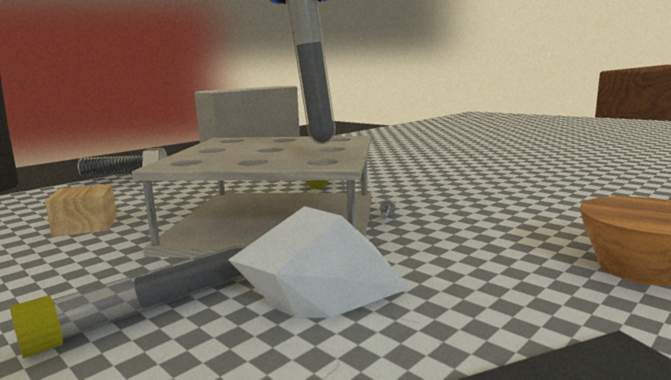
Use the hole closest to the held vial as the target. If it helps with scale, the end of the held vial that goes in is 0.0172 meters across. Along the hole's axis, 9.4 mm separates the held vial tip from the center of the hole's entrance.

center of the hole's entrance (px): (322, 162)
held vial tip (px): (323, 143)
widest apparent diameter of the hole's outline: 32 px
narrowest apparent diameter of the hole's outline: 6 px
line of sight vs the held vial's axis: 82 degrees
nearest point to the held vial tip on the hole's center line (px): (321, 146)
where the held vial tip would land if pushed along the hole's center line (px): (324, 158)
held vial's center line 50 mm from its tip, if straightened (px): (320, 59)

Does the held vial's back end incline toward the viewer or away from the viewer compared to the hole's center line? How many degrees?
away, 2 degrees

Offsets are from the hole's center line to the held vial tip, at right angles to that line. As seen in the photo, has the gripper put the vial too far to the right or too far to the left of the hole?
It has put it too far to the right.

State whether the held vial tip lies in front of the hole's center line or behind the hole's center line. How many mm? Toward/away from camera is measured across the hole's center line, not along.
Can't tell exactly from this view: probably between 0 mm and 13 mm behind. A closer look or another angle would help.

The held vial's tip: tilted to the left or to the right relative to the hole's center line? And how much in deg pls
right, 6 degrees
